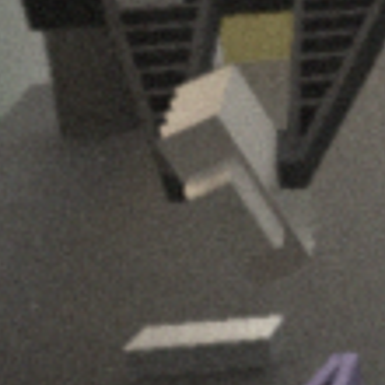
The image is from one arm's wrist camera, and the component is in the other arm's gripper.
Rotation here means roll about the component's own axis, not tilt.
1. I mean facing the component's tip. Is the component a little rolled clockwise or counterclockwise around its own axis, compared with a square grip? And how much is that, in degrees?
21° counterclockwise
